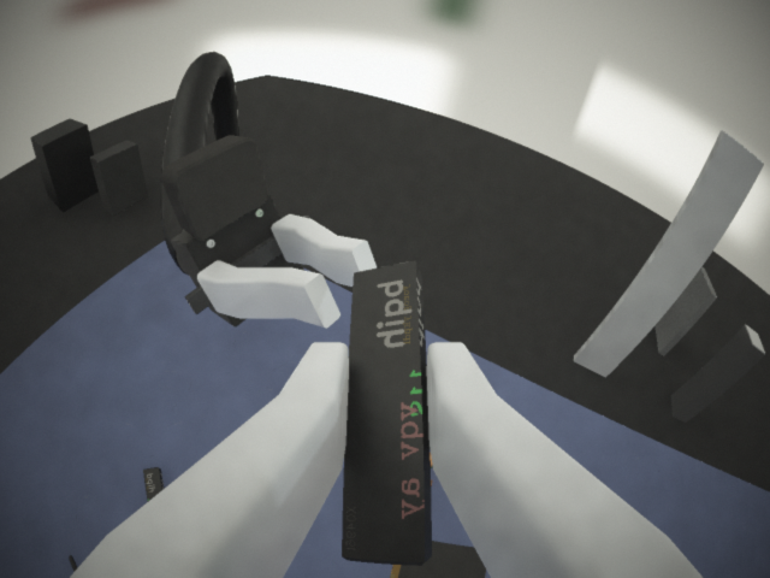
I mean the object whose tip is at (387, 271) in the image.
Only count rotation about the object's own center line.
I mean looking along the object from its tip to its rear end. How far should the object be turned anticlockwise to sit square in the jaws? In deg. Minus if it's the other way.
18
